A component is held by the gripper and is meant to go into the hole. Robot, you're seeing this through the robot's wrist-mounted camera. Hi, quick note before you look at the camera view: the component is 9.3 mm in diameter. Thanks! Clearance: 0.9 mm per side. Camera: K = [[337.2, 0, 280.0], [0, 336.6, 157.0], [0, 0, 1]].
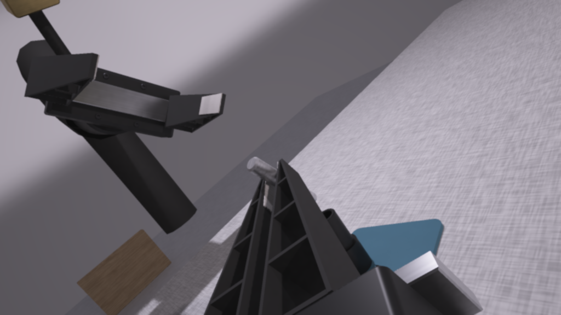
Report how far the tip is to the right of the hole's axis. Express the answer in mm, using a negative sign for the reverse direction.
-0.4
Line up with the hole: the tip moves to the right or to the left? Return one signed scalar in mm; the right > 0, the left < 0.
0.4
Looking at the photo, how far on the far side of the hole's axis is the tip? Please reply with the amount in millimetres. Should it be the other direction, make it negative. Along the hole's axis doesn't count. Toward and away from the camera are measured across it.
5.7
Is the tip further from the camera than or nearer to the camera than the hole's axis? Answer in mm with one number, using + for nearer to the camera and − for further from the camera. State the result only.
-5.7
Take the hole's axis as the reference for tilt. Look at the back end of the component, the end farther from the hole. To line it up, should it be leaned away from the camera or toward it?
Away
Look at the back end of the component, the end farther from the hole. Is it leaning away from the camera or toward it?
Toward it
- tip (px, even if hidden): [312, 199]
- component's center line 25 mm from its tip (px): [287, 185]
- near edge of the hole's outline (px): [326, 219]
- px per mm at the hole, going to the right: 1.5
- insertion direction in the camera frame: [0.56, 0.80, 0.23]
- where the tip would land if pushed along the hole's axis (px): [321, 213]
